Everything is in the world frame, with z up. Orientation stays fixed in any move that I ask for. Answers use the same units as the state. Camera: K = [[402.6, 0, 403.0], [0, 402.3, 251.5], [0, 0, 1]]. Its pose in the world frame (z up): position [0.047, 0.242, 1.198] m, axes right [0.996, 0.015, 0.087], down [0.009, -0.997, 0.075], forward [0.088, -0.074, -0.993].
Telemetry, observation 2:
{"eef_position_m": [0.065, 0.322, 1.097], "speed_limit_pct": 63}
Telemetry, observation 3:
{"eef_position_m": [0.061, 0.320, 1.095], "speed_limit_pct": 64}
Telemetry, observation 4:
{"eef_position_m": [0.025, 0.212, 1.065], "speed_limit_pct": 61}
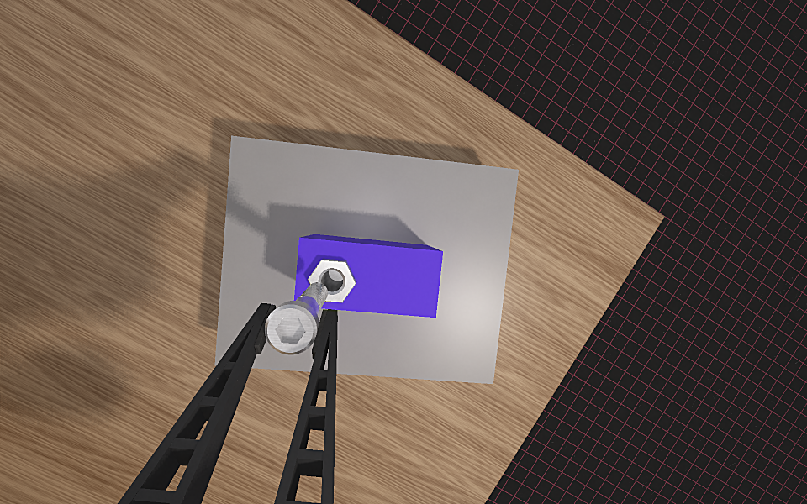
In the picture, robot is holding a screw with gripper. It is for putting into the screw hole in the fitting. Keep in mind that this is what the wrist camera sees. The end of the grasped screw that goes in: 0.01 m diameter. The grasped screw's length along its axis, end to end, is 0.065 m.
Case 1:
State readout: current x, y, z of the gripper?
[0.025, 0.212, 1.065]
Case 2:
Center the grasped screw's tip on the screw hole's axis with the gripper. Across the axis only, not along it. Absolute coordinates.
[0.029, 0.214, 1.065]
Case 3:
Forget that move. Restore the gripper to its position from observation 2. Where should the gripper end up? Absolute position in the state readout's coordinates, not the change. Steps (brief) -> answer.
Now at [0.025, 0.212, 1.065]
Move by [0.040, 0.110, 0.032]
x: 0.025 + 0.040 = 0.065
y: 0.212 + 0.110 = 0.322
z: 1.065 + 0.032 = 1.097
Answer: [0.065, 0.322, 1.097]
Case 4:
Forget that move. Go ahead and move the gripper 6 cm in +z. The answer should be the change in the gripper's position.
[0.000, 0.000, 0.060]
